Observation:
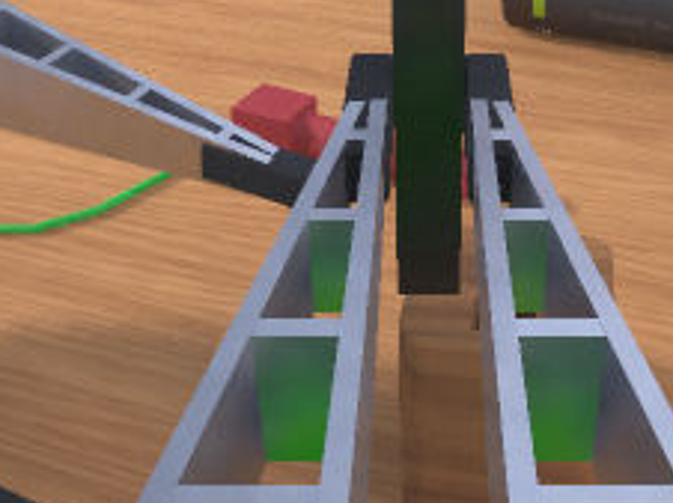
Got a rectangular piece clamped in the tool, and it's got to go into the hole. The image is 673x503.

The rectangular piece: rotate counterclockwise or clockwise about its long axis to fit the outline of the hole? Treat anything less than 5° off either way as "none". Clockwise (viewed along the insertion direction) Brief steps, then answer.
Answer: Across its lower end, its midline runs from x=398, y=278 to x=459, y=278
Matched to the hole, that would run from x=398, y=276 to x=459, y=281
So it's rolled about 8° counterclockwise
Answer: Clockwise

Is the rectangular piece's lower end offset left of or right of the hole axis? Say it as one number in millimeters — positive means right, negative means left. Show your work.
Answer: Lower end at x=428, y=278, hole at x=504, y=316
Gap along the axis ≈ 9.5 mm
Pushed straight in, it lands at x=428, y=315
Its miss has a component of 75.5 px left
Scale that way ≈ 5.01 px/mm
Offset = 75.5 / 5.01 = 15.1 mm
Answer: -15.1

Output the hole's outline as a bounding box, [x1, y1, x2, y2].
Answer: [470, 297, 536, 335]

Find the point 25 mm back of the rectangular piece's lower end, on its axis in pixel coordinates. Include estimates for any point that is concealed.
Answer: x=428, y=172

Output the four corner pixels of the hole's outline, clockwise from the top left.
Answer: x=475, y=297, x=536, y=303, x=534, y=335, x=470, y=329

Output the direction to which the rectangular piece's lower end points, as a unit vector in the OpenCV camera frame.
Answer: [0.00, 0.87, 0.49]
